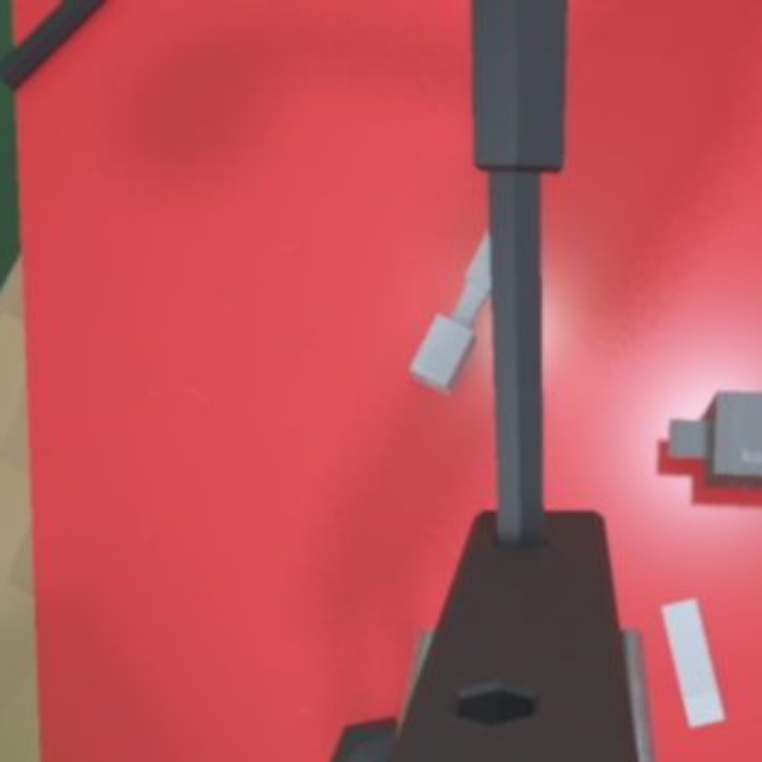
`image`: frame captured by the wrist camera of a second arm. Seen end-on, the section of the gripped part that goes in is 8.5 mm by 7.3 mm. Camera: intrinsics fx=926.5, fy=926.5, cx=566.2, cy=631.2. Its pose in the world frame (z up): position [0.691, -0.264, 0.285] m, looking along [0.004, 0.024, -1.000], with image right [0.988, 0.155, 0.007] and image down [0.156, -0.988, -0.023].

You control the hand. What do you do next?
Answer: Tilt the gripped part's back end 4 degrees away from the viewer, pivoting on its tip. Move the gripped part 3 mm to the left and 1 mm away from the viewer. Then push it straight in.
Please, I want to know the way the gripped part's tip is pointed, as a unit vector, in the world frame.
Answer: [0.12, -0.88, -0.46]
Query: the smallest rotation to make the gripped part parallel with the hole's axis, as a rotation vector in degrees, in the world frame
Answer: [-4, -1, 1]
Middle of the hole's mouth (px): (495, 701)
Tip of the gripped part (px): (519, 172)
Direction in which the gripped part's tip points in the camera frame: [-0.03, 0.90, 0.44]
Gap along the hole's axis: 49 mm
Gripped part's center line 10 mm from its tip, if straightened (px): (517, 31)
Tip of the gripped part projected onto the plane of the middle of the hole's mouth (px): (528, 707)
